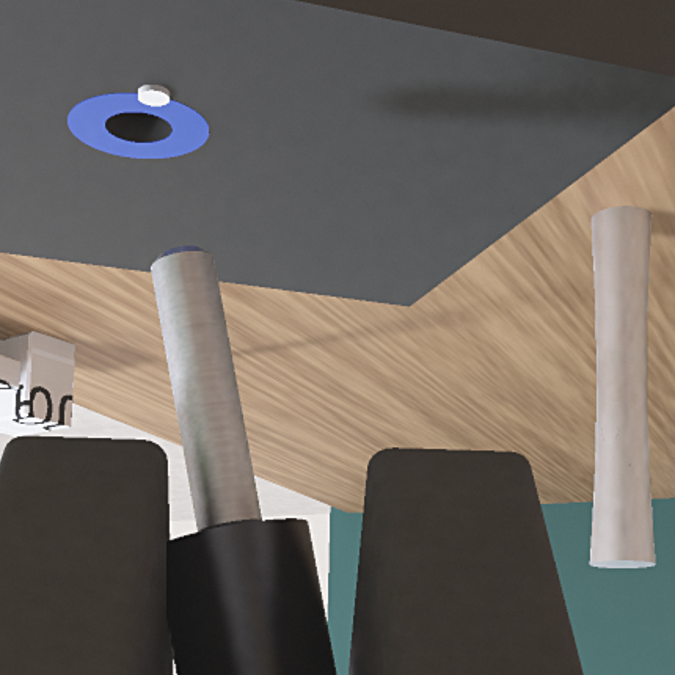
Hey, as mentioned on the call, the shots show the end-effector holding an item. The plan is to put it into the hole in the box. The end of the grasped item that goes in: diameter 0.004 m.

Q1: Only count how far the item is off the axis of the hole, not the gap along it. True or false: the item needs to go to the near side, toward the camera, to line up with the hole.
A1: False
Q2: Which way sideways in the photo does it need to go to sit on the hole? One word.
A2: left
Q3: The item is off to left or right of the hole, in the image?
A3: Right
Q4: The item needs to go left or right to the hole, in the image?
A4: Left
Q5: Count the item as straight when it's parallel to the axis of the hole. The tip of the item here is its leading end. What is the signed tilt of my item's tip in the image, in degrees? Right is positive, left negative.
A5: -12°
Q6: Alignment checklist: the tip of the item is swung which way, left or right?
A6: left
